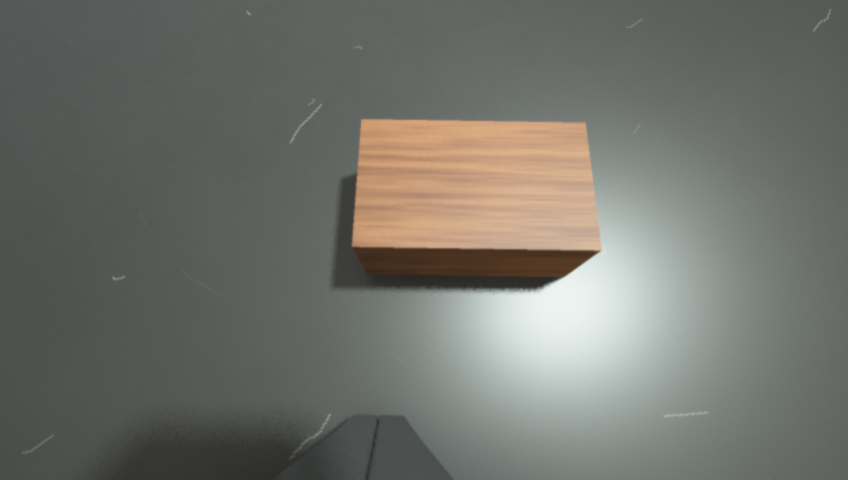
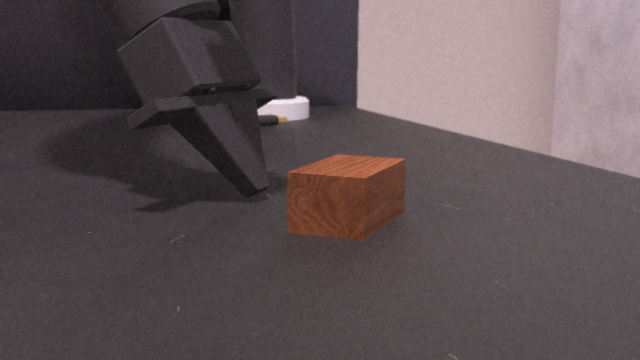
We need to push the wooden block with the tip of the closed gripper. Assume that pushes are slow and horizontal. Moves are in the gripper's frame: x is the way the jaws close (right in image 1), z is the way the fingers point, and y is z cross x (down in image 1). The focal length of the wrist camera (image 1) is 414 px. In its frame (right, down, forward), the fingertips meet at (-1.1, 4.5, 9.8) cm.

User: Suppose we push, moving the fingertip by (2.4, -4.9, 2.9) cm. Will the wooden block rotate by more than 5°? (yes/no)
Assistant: no

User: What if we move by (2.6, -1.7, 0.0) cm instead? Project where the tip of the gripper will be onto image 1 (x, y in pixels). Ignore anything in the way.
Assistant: (494, 368)
